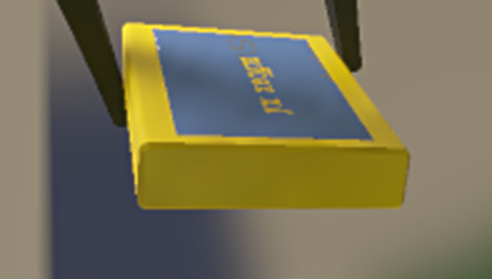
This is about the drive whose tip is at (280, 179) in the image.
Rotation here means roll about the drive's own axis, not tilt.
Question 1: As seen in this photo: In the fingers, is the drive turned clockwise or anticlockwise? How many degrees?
17° clockwise
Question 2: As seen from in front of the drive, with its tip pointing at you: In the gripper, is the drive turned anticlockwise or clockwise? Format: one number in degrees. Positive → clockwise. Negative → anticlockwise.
17
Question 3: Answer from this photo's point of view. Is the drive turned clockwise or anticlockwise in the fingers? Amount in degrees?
17° clockwise
